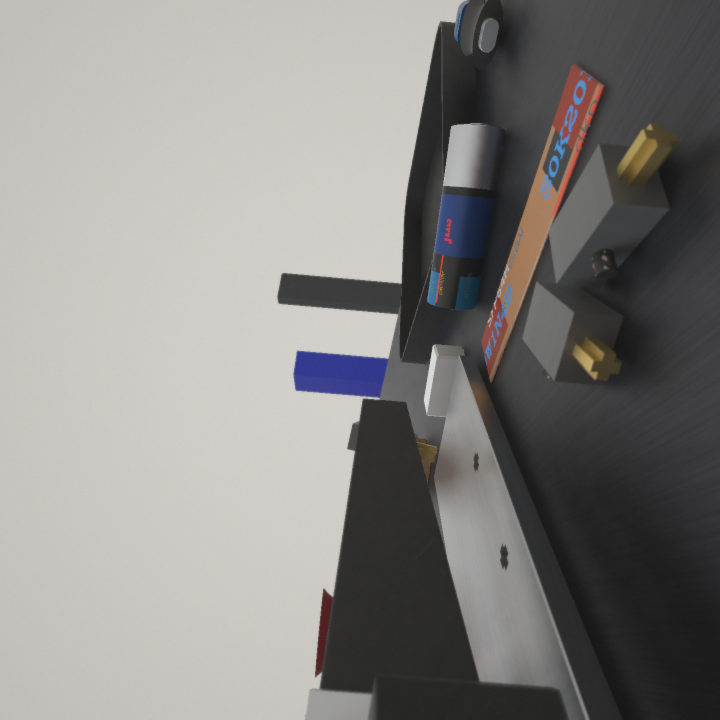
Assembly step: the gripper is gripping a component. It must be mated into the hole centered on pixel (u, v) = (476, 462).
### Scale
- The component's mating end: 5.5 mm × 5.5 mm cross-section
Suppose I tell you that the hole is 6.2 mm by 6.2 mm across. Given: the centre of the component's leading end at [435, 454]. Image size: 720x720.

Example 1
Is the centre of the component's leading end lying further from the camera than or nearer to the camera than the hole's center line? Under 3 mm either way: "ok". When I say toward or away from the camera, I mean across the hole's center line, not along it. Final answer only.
further
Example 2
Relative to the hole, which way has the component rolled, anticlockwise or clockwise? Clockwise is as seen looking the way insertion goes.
anticlockwise
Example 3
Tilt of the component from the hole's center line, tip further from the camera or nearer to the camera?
nearer
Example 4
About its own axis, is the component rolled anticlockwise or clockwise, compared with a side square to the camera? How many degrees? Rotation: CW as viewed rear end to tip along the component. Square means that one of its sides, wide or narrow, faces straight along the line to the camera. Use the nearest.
Hard to tell from this view: somewhere between 26 deg clockwise and 5 deg anticlockwise. I'd look again from closer, or from another side.
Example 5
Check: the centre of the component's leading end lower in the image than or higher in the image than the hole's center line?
higher
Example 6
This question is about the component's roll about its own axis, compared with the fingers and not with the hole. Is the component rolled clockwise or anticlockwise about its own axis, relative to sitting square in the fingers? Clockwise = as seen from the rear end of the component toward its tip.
anticlockwise
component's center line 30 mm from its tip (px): [355, 434]
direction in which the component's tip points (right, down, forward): [0.96, 0.21, -0.21]
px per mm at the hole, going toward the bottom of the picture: 3.1
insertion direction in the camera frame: [1.00, 0.09, 0.02]
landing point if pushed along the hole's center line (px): [465, 457]
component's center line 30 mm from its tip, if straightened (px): [352, 447]
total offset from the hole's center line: 14 mm
